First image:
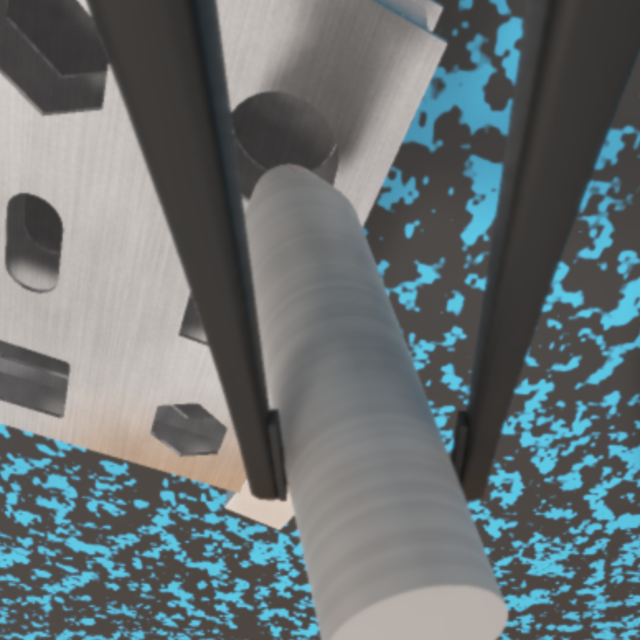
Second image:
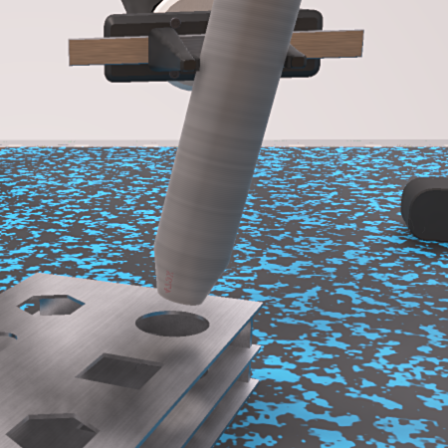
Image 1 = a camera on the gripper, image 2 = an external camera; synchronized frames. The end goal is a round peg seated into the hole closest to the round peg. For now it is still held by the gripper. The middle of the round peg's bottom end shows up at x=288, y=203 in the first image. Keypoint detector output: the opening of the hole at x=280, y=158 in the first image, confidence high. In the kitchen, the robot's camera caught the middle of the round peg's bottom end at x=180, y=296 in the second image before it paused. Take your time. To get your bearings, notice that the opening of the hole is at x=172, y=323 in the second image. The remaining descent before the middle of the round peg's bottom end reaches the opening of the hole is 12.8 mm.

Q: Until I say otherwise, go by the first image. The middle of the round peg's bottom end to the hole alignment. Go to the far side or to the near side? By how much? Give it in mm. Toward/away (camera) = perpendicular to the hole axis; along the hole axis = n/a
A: near side, 3.5 mm
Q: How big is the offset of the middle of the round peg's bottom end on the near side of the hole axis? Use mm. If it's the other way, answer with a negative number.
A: -3.5
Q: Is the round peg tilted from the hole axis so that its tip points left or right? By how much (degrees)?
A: left, 13°
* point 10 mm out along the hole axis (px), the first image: x=277, y=179
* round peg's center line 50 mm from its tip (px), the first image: x=326, y=330
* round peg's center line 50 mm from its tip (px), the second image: x=212, y=172
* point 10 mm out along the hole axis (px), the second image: x=172, y=299
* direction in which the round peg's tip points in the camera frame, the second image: [-0.19, 0.93, 0.32]
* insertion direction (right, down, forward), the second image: [0.04, 0.95, 0.31]
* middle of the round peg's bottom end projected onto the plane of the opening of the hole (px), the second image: x=179, y=326
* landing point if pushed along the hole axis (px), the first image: x=291, y=175
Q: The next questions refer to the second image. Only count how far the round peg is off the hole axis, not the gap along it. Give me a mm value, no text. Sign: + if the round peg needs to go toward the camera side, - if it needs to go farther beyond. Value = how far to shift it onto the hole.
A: -4.0
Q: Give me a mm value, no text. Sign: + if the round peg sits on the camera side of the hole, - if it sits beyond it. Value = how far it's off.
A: 4.0
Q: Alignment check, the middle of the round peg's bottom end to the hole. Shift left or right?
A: left
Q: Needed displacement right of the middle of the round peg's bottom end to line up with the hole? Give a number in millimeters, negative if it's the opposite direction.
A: -2.9
